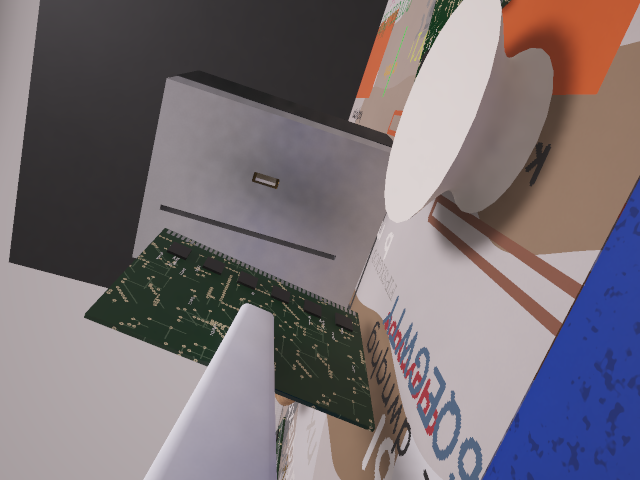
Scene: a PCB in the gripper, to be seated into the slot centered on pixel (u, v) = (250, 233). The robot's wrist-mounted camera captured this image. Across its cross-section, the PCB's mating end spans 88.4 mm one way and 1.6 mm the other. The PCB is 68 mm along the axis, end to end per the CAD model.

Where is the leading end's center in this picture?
[264, 273]
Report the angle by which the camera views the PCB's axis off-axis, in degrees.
26°
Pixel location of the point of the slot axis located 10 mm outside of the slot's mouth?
[247, 241]
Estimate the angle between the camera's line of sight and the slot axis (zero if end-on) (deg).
23°
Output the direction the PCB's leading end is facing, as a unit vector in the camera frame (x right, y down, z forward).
[0.00, -0.36, 0.93]
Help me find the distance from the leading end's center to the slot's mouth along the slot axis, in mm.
38.7 mm
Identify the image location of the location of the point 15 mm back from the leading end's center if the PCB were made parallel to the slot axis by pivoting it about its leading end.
[261, 290]
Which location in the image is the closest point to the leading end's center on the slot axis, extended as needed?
[239, 268]
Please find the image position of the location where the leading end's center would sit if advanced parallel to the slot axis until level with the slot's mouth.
[271, 237]
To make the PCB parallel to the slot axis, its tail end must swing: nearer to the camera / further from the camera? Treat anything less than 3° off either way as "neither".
neither
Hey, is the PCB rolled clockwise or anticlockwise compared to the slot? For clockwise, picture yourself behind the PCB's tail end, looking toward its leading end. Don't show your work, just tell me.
clockwise
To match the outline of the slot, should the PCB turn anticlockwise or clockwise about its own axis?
anticlockwise
